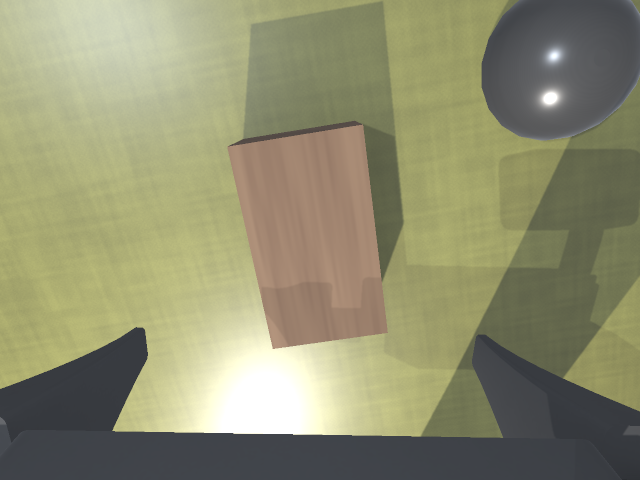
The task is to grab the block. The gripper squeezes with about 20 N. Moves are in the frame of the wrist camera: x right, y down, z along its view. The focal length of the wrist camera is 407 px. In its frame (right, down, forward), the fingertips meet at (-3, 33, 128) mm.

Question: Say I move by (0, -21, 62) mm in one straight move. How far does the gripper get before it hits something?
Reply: All the way

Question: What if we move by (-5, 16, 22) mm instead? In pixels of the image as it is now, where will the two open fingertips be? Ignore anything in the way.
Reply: (158, 371) and (437, 377)

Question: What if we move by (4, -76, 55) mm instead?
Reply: (207, 140) and (436, 147)
